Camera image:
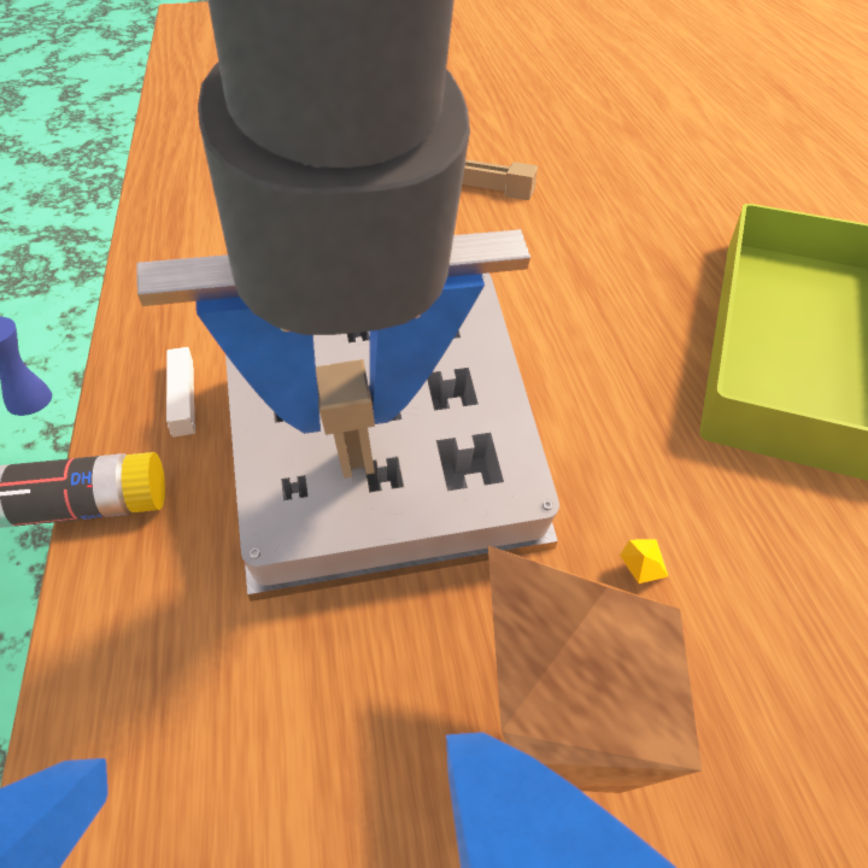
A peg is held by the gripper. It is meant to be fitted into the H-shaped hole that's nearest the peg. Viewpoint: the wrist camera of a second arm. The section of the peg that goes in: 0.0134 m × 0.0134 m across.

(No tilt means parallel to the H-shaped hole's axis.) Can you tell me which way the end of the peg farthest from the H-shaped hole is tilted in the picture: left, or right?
Left
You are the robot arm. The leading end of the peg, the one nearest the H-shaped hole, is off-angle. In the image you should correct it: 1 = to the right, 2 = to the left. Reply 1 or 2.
2
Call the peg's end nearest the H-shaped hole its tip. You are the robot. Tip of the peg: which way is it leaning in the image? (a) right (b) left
a
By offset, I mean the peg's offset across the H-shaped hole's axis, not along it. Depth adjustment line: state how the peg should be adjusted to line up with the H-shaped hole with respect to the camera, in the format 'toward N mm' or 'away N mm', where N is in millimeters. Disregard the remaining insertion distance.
toward 6.0 mm
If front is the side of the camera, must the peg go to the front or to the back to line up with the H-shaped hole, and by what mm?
To the front, 6.0 mm.
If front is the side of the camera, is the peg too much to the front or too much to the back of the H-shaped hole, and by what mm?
Too much to the back, 6.0 mm.
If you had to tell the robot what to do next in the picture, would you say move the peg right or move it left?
I'd say move it right.
